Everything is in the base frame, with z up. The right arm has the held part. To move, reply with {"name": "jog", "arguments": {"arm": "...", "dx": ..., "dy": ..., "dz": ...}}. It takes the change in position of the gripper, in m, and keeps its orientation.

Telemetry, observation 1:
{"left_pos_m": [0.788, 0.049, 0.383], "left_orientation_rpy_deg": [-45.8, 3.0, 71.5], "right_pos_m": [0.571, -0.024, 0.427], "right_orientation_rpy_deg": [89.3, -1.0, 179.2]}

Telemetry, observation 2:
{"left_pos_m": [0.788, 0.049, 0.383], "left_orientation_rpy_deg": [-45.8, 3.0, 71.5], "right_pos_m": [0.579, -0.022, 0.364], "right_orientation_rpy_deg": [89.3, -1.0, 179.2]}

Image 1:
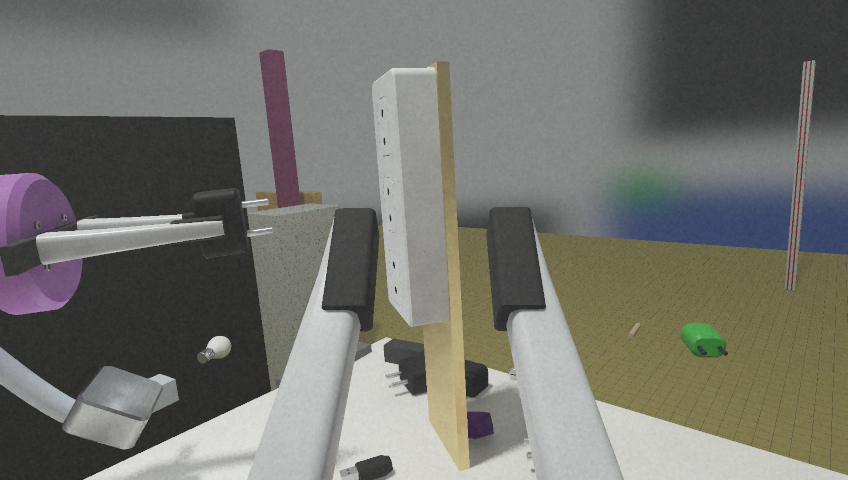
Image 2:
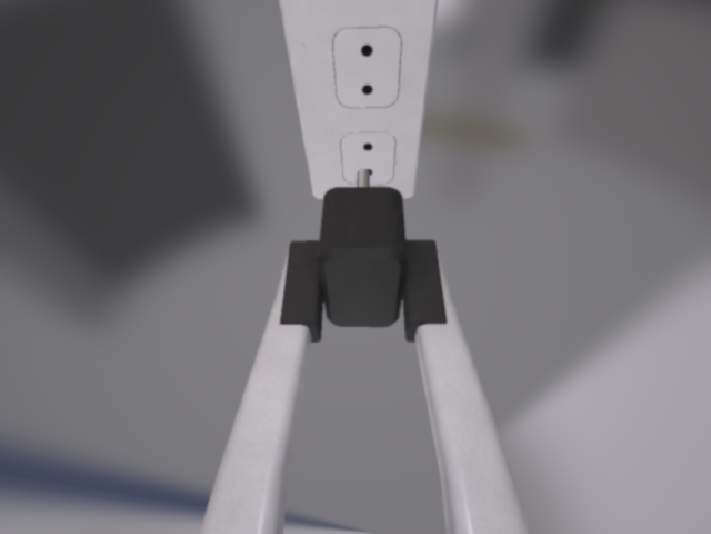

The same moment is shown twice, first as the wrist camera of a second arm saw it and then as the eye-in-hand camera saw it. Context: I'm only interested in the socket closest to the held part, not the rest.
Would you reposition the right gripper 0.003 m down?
{"name": "jog", "arguments": {"arm": "right", "dx": 0.000, "dy": 0.000, "dz": -0.003}}
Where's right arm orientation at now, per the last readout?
[89.3, -1.0, 179.2]
